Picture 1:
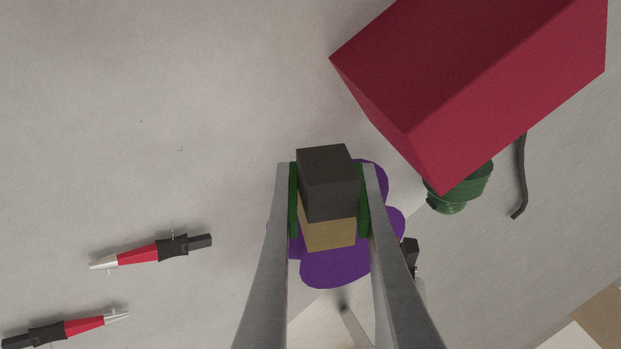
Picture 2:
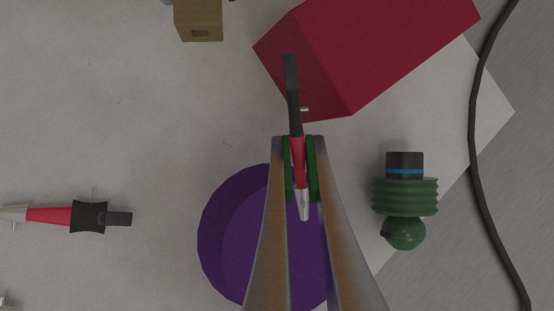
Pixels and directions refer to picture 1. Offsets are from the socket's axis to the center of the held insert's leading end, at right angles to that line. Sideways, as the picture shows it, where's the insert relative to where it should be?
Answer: Too far right

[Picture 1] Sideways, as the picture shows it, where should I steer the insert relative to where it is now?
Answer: Further left

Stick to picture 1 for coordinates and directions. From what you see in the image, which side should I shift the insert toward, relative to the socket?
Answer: The left

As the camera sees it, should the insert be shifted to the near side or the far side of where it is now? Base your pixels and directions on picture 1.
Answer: the near side

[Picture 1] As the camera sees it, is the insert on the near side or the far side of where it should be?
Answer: the far side

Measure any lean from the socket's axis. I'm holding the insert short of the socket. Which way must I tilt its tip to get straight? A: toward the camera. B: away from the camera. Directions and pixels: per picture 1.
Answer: B

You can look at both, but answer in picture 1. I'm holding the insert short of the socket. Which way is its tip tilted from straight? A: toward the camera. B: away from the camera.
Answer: A

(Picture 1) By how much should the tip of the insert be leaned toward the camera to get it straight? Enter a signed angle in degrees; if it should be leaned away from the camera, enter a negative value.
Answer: -12°
